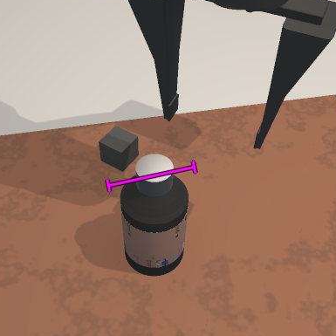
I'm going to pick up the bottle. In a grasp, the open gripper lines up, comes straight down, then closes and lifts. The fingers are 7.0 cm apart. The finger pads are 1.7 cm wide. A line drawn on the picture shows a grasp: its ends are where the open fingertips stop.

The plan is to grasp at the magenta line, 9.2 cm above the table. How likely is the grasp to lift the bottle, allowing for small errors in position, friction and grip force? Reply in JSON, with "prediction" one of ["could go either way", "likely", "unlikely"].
{"prediction": "likely"}
